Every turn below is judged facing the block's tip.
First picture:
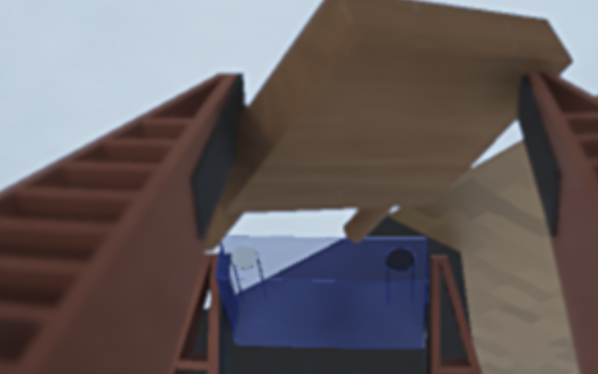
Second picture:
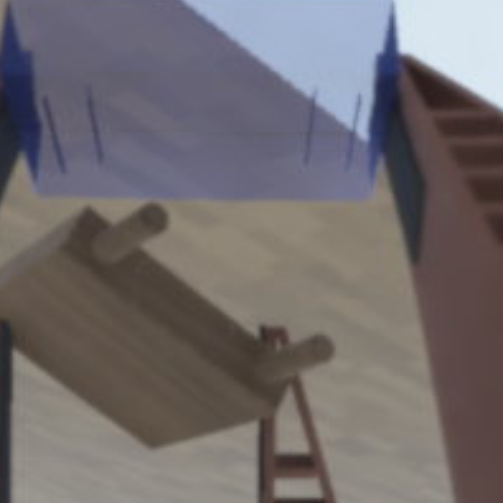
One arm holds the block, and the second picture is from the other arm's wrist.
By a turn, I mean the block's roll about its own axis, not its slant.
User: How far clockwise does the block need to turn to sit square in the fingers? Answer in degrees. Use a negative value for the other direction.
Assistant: -27.1
